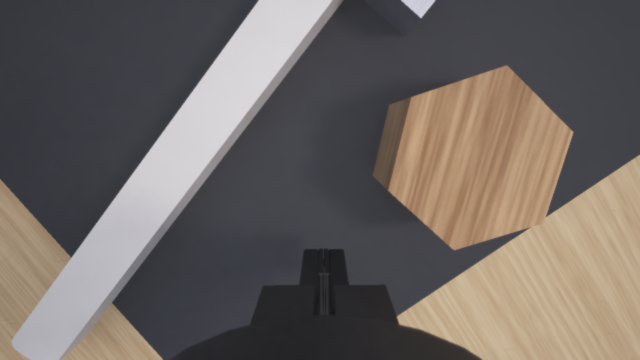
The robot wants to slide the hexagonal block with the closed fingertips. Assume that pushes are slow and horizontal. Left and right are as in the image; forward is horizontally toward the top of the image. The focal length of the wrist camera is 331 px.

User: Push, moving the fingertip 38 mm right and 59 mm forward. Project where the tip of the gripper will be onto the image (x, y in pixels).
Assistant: (411, 138)

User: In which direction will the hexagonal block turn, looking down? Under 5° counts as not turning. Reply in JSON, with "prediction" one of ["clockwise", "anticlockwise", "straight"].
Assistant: {"prediction": "clockwise"}
